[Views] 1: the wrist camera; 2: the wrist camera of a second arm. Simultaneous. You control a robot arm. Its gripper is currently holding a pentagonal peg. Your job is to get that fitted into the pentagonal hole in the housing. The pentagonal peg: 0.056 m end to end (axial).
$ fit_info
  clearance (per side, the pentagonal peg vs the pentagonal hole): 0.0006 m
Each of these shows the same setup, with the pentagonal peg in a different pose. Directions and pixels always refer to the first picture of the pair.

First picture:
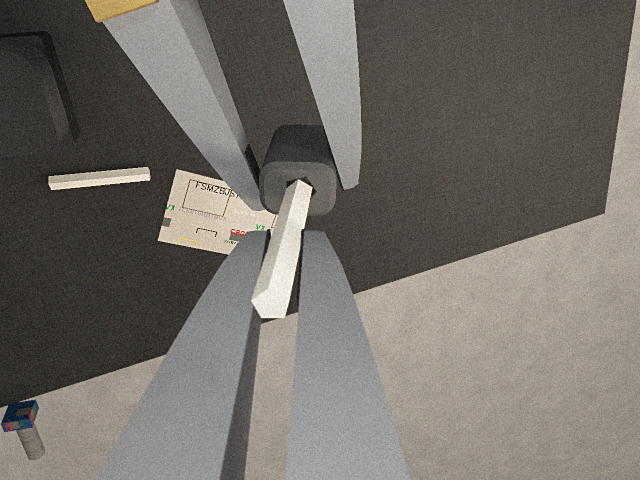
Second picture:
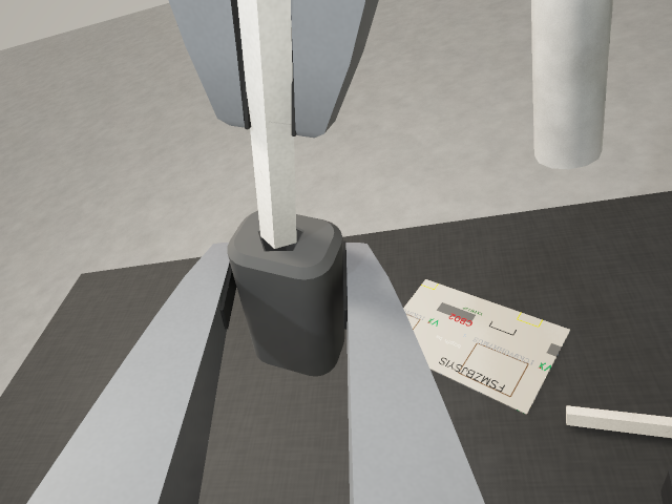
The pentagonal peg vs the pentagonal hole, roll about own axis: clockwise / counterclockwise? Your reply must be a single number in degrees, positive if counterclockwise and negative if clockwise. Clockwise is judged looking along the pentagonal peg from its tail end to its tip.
23.7
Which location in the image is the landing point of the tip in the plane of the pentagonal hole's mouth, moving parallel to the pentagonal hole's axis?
[299, 191]

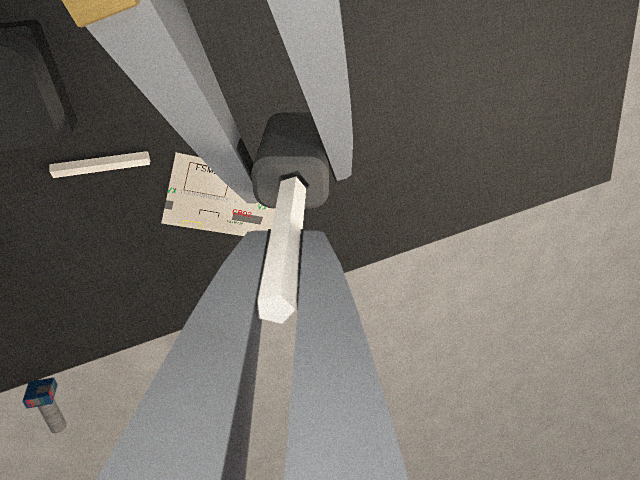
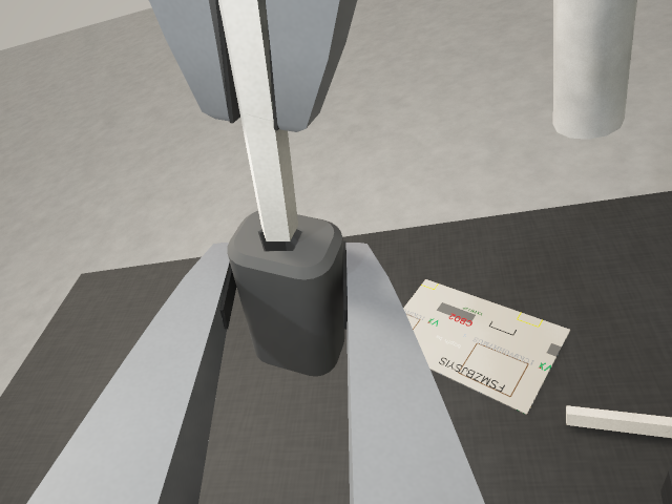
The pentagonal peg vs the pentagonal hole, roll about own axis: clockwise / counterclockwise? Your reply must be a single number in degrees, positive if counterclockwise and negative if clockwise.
0.0
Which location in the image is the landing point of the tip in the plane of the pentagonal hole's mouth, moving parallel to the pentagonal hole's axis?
[292, 185]

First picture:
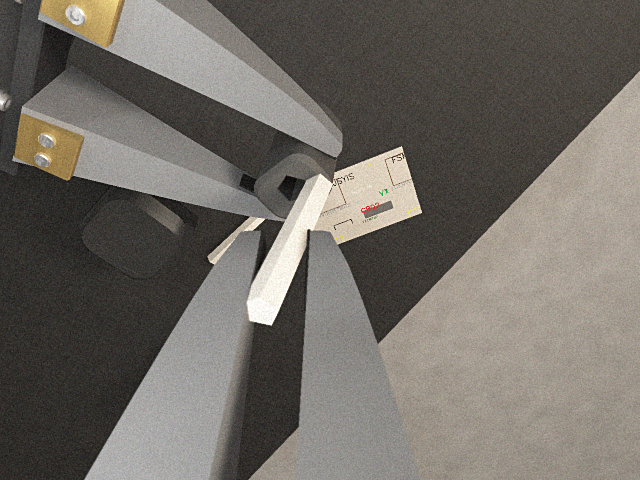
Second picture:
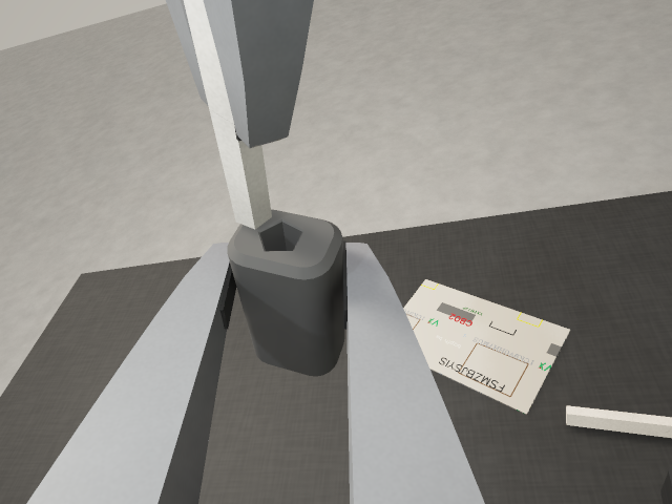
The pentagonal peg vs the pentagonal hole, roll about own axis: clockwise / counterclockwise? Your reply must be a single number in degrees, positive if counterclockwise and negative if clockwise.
-25.6
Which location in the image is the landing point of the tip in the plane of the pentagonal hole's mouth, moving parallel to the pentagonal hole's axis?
[319, 184]

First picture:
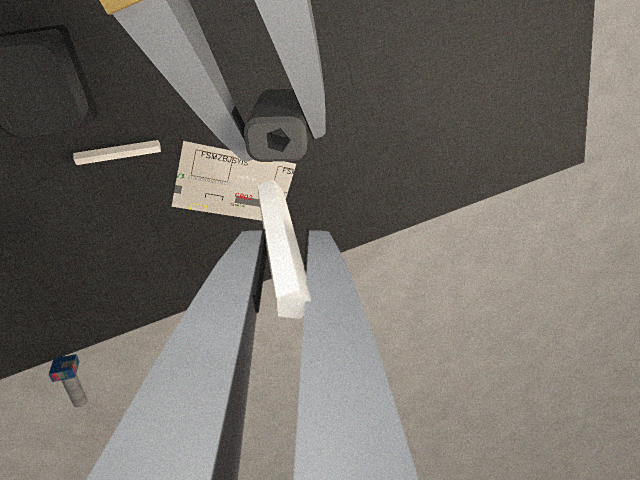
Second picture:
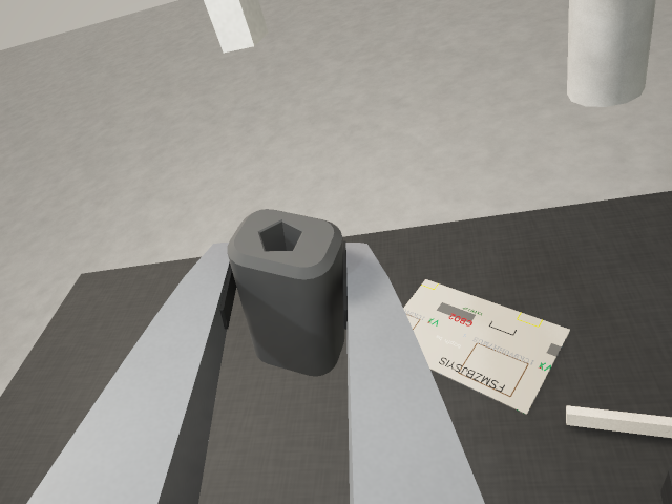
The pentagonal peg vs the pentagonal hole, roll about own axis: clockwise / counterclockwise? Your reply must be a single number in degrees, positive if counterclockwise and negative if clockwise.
-1.8
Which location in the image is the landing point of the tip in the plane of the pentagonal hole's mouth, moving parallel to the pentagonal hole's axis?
[281, 142]

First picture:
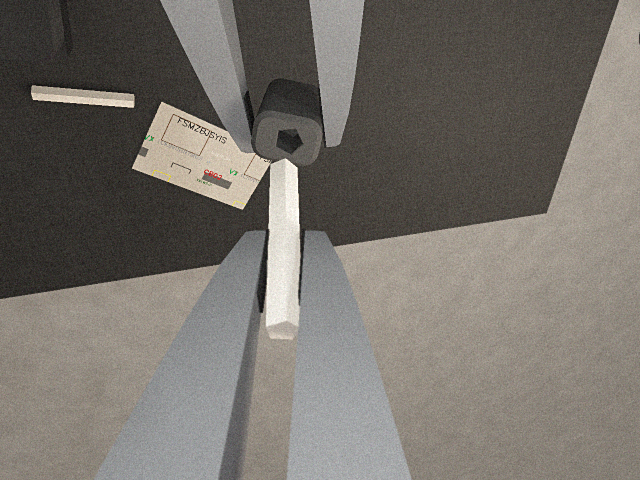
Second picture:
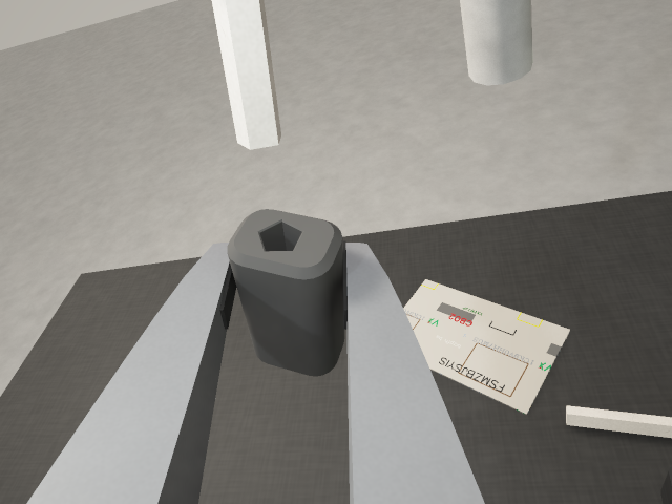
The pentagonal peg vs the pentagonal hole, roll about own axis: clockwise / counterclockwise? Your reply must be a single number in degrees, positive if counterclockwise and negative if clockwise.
18.2
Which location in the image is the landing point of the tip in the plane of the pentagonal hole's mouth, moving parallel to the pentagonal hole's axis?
[289, 136]

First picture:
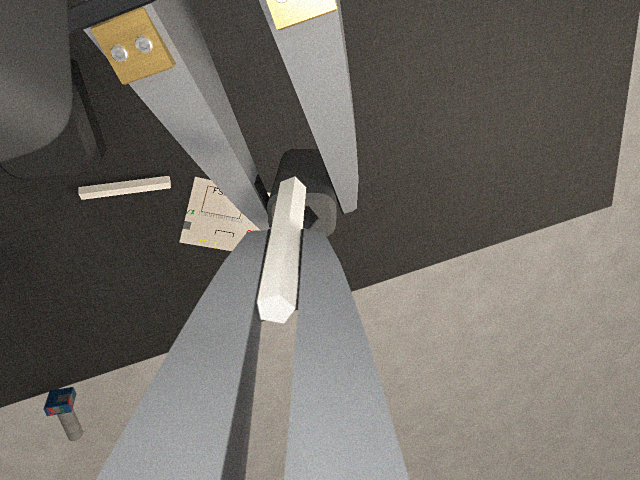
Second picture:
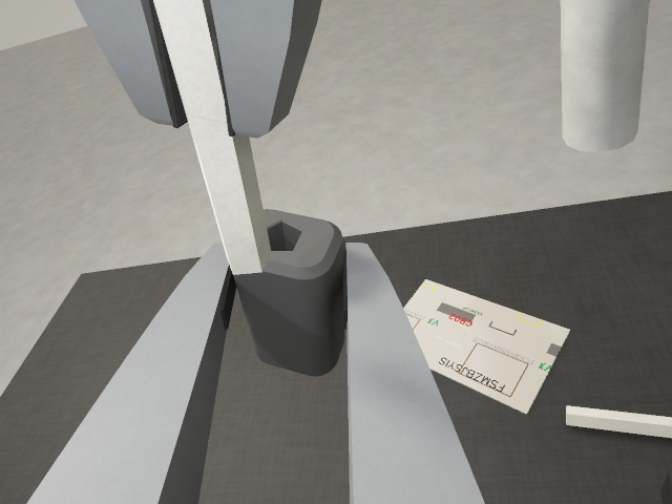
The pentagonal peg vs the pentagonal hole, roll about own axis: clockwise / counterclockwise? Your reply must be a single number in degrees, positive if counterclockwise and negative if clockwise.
4.6
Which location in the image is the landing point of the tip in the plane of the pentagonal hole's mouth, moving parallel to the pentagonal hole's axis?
[295, 172]
